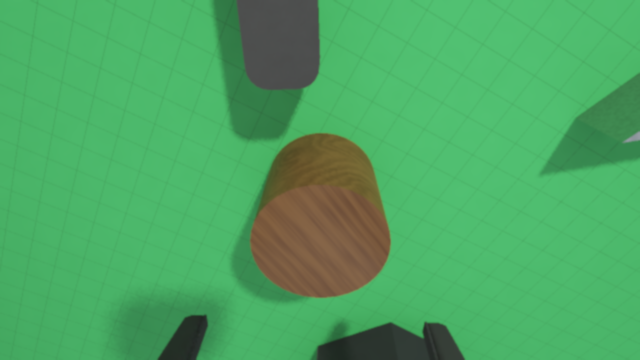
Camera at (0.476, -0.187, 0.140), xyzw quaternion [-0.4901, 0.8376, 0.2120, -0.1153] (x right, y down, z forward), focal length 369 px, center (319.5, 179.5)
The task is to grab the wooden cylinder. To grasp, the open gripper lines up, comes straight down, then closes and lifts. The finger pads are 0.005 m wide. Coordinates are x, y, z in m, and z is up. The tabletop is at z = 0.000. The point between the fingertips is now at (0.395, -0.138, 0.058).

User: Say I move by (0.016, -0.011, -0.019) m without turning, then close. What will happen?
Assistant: It's held firmly, and lifts cleanly.

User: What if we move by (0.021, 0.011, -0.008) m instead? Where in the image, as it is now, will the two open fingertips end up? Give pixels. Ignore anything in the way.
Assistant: (145, 269) and (359, 276)

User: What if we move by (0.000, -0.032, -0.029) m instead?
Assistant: (300, 225) and (487, 231)
